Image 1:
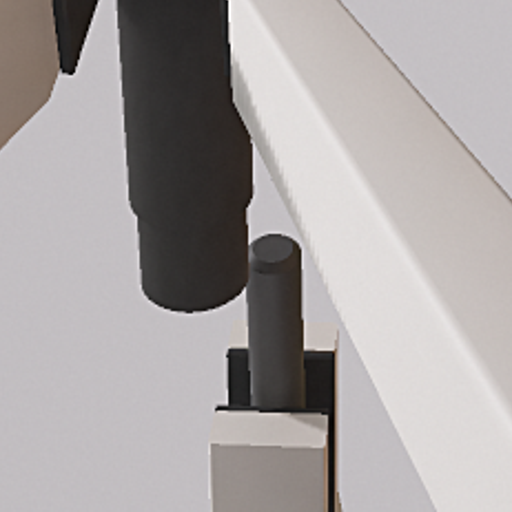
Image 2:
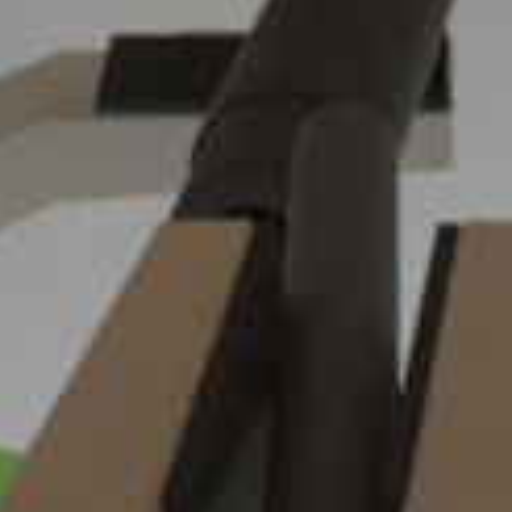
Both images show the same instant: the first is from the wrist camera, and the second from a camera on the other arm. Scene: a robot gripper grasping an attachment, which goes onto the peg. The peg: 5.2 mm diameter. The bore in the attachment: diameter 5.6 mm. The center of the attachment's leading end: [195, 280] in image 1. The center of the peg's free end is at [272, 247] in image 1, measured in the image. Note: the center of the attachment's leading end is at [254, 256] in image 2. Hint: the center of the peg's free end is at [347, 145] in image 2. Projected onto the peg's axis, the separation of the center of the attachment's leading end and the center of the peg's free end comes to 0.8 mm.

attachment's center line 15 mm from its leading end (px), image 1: [188, 133]
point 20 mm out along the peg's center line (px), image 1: [266, 72]
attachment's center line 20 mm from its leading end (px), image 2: [323, 95]
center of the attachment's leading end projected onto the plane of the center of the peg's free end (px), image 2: [254, 263]
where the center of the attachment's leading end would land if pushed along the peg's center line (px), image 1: [196, 287]
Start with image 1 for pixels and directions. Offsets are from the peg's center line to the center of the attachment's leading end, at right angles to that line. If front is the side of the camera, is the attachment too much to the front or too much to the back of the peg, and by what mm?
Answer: Too much to the front, 4 mm.
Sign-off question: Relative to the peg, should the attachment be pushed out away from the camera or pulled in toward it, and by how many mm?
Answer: Out away from the camera, 4 mm
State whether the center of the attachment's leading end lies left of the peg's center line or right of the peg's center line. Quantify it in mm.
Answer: 7 mm left
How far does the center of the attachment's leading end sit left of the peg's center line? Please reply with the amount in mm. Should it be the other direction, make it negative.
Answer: +7
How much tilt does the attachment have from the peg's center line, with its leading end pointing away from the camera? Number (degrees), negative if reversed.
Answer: -8
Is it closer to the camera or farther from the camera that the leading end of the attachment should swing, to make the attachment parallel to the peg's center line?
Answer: farther
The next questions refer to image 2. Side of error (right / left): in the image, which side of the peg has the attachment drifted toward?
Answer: Left
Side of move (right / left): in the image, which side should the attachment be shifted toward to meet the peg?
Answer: Right
